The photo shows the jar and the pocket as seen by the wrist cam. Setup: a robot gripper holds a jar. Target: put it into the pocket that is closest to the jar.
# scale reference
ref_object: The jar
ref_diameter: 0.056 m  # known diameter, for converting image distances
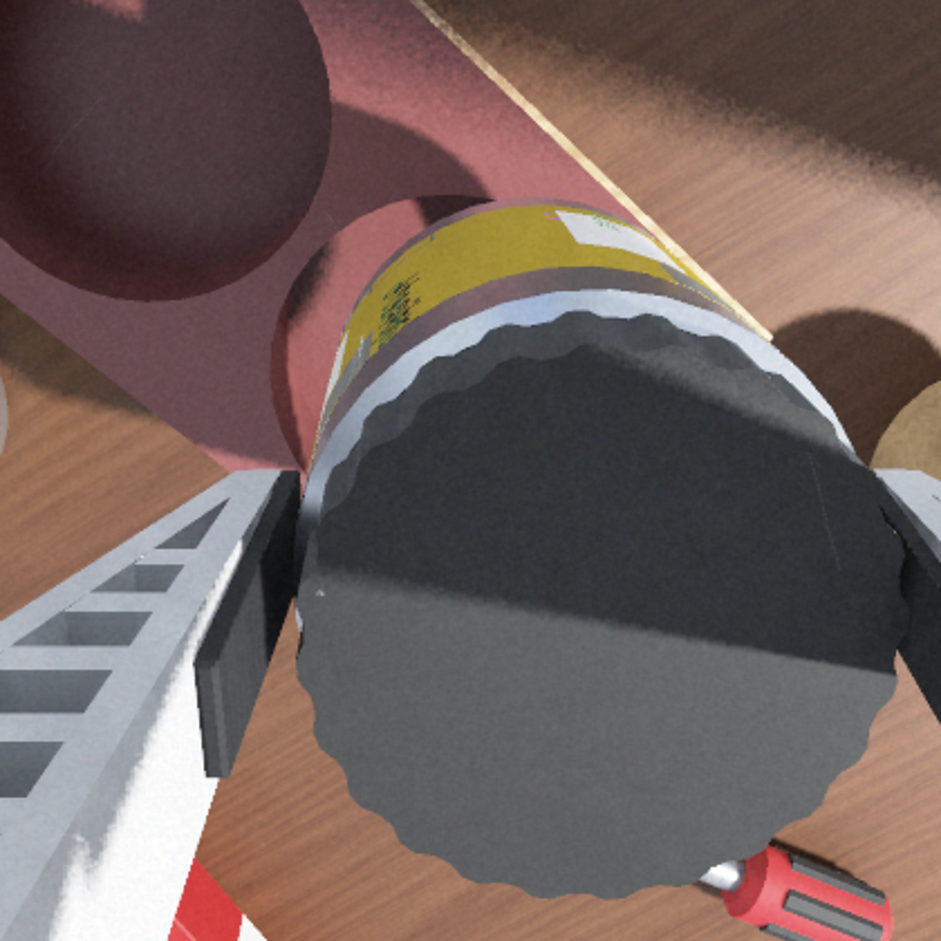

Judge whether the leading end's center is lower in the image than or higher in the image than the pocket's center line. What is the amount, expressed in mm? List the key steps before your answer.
Leading end at (529, 395), pocket at (450, 378)
Gap along the axis ≈ 24.0 mm
Pushed straight in, it lands at (517, 355)
Its miss has a component of 21.2 px toward the top of the picture
Scale that way ≈ 6.11 px/mm
Offset = 21.2 / 6.11 = 3.5 mm
=> 3.5 mm higher

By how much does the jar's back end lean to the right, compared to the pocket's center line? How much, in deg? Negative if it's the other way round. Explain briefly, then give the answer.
Leading end at (529, 395)
50 mm back along its center line: (568, 520)
If it were straight, that would be at (568, 520)
The difference has a component of 0.0 px to the right
At about 9.27 px/mm, that's 0.0 / 9.27 = 0.0 mm
Its back end leans asin(0.0 / 50) = 0° that way
=> 0

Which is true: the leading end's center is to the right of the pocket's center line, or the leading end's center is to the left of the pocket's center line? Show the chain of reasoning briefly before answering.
Leading end at (529, 395), pocket at (450, 378)
Gap along the axis ≈ 24.0 mm
Pushed straight in, it lands at (517, 355)
Its miss has a component of 66.9 px to the right
Scale that way ≈ 6.25 px/mm
Offset = 66.9 / 6.25 = 10.7 mm
=> right
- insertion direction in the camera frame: [-0.07, -0.37, 0.93]
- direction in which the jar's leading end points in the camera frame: [-0.07, -0.37, 0.93]
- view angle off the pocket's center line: 15°
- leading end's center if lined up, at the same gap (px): (455, 420)
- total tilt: 0°
